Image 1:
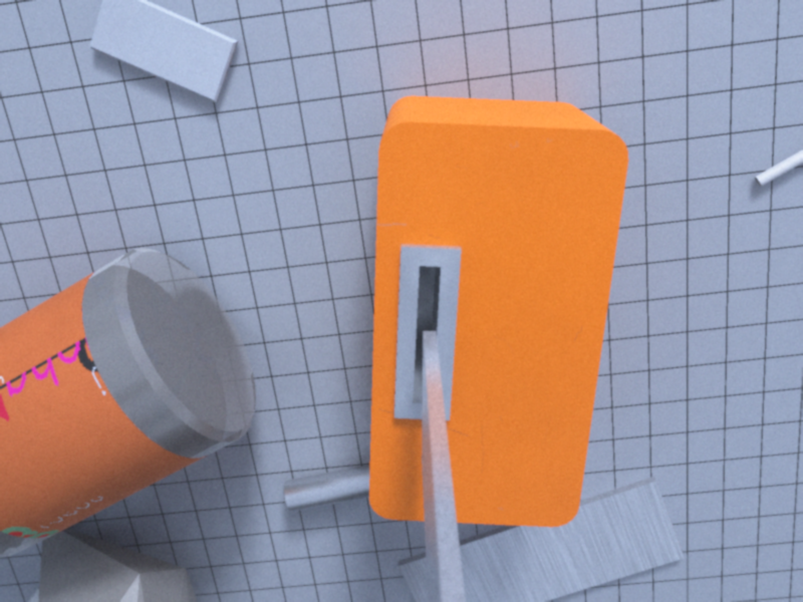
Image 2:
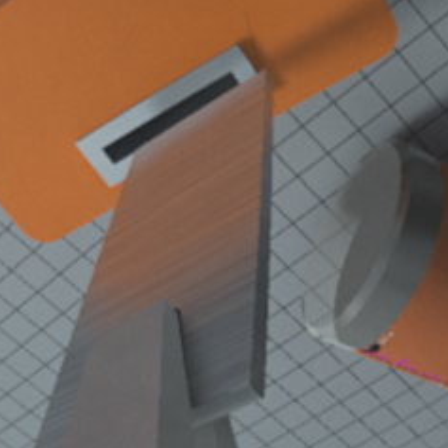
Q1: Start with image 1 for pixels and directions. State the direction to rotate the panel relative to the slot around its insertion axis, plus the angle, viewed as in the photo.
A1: clockwise, 2°
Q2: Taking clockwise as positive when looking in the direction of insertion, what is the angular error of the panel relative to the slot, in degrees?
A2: -2°
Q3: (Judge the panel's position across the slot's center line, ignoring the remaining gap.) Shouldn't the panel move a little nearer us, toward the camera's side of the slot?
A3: Yes
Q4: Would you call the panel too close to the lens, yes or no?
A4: No
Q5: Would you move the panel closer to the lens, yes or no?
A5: Yes
